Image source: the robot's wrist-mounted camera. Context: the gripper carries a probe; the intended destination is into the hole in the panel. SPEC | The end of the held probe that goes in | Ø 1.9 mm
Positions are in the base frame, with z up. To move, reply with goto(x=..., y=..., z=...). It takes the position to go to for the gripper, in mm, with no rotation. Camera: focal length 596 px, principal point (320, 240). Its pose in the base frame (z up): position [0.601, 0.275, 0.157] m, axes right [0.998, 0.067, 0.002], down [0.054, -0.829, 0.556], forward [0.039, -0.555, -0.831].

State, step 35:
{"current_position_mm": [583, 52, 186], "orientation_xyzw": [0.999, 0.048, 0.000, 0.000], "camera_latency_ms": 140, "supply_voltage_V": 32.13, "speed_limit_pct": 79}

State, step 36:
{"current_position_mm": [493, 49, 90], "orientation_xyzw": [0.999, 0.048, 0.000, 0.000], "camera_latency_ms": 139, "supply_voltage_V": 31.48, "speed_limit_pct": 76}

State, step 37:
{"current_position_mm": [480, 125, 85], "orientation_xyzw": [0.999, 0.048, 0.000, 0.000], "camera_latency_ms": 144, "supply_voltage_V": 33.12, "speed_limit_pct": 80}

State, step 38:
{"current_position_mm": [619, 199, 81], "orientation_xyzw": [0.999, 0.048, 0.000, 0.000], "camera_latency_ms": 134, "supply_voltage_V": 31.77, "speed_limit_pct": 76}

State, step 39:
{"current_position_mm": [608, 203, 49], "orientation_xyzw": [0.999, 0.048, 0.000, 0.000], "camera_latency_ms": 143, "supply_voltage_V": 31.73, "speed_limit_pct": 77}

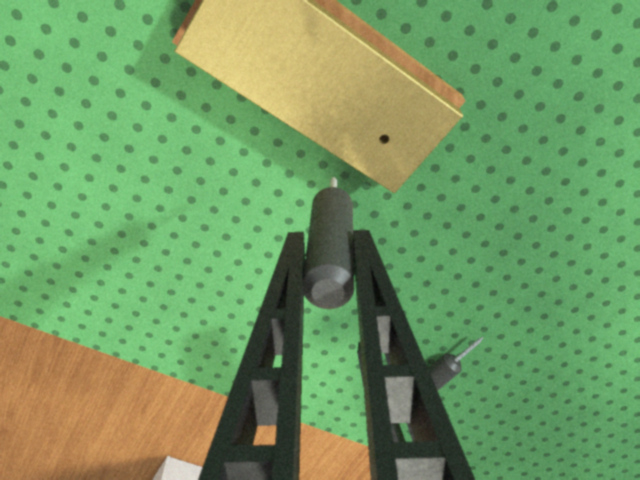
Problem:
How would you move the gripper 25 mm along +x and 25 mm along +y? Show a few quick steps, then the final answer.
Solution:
Now at [608, 203, 49]
Move by [25, 25, 0]
x: 608 + 25 = 633
y: 203 + 25 = 228
z: 49 + 0 = 49
Final answer: goto(x=633, y=228, z=49)

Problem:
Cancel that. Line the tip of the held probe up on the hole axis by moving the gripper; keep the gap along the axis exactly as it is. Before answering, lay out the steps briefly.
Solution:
Now at [608, 203, 49]
Move by [17, 0, 0]
x: 608 + 17 = 625
y: 203 + 0 = 203
z: 49 + 0 = 49
Final answer: goto(x=625, y=203, z=49)
